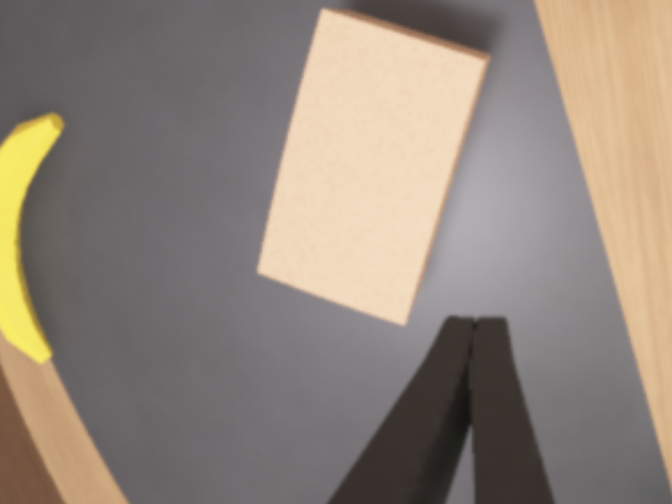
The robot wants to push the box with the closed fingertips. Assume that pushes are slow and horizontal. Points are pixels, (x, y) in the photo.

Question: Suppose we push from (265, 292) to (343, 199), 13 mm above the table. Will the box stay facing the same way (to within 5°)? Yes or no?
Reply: Yes
